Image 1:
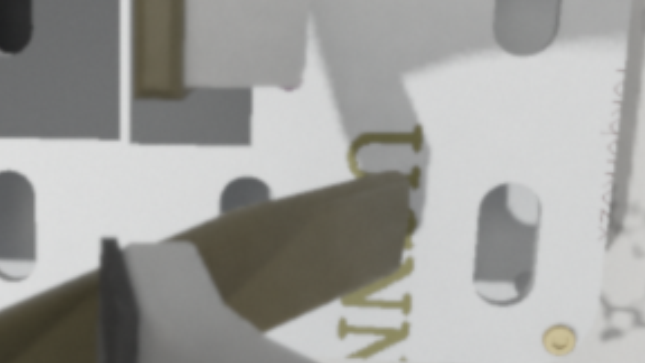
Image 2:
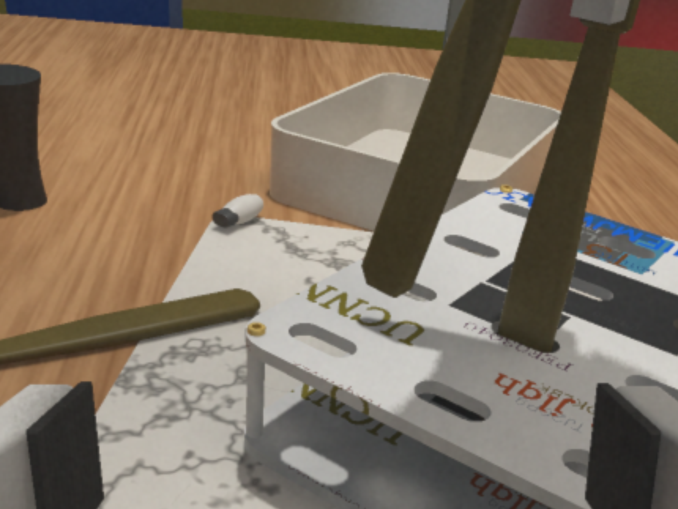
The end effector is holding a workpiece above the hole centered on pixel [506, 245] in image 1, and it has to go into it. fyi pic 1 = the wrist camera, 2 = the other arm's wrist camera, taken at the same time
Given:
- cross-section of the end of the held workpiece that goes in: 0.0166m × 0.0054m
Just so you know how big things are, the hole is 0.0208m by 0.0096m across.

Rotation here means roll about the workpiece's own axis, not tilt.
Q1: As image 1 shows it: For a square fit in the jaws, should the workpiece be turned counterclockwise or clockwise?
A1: counterclockwise

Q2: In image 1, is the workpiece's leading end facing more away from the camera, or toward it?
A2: away

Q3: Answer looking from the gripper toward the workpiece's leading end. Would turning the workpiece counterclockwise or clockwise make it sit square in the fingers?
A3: counterclockwise
